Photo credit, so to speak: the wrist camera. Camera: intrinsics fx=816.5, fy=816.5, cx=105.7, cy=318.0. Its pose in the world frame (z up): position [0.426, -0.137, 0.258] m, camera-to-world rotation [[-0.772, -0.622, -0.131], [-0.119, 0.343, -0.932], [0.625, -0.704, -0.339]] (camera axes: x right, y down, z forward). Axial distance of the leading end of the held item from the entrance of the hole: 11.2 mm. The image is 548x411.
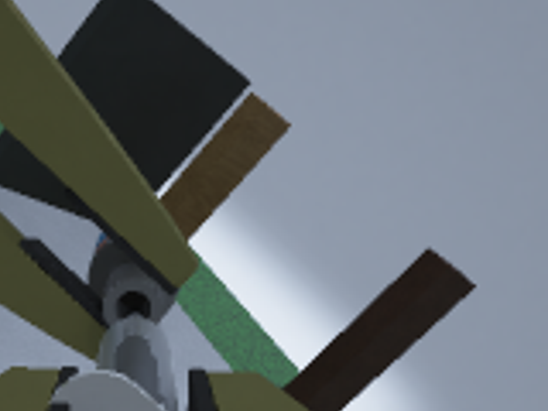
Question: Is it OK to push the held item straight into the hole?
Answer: Yes. It's lined up and straight, so push it straight in.
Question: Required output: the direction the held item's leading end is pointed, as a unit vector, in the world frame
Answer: [0.00, -0.99, -0.13]
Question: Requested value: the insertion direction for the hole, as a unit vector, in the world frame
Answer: [0.00, -0.99, -0.13]
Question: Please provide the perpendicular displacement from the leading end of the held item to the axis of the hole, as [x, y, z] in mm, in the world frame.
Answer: [0.6, 0.0, -0.1]
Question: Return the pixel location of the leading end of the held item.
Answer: (135, 322)
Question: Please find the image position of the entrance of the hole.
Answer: (133, 308)
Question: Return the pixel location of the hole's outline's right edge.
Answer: (151, 308)
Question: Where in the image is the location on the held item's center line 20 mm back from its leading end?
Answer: (134, 349)
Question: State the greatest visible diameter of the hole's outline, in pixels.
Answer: 37
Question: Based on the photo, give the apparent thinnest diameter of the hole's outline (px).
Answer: 35
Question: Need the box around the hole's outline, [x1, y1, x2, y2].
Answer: [114, 290, 151, 326]
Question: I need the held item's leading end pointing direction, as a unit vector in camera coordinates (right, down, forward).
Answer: [0.04, -0.25, 0.97]
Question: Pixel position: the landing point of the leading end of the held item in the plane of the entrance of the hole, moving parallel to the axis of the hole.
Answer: (135, 310)
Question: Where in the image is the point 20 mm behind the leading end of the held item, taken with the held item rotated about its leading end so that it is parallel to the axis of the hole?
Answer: (134, 349)
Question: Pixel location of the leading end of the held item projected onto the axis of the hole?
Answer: (132, 321)
